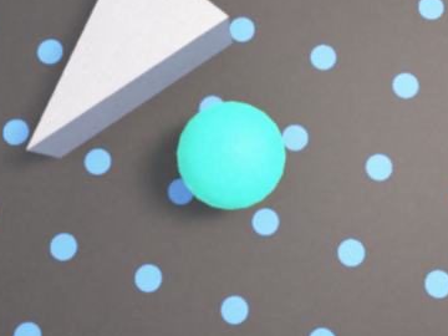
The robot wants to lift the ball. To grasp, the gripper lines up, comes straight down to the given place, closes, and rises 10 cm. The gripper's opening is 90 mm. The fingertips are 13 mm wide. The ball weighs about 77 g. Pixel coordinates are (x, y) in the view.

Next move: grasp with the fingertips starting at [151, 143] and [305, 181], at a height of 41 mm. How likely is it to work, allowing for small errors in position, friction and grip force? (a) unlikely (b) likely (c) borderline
c
